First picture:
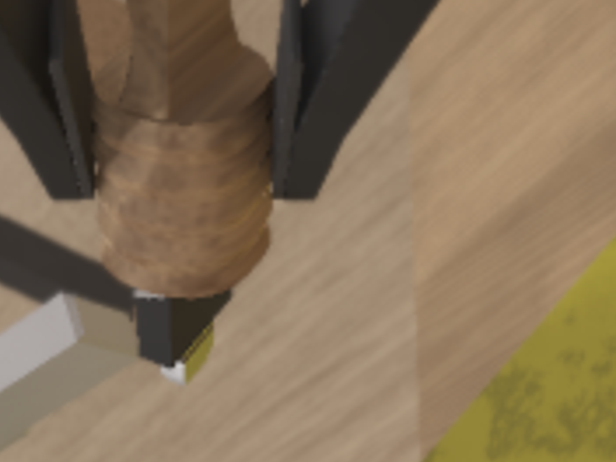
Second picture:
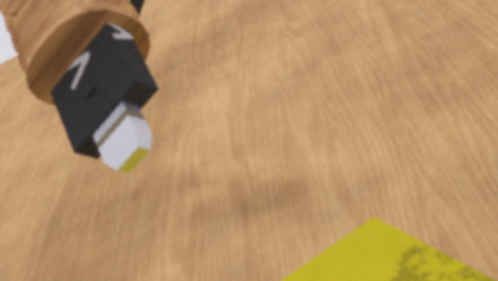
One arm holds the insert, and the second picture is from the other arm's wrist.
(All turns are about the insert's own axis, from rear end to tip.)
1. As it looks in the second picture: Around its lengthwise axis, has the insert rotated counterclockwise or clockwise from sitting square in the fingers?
Counterclockwise
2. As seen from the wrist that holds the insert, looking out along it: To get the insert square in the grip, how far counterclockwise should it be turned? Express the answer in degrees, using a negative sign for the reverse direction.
29.2
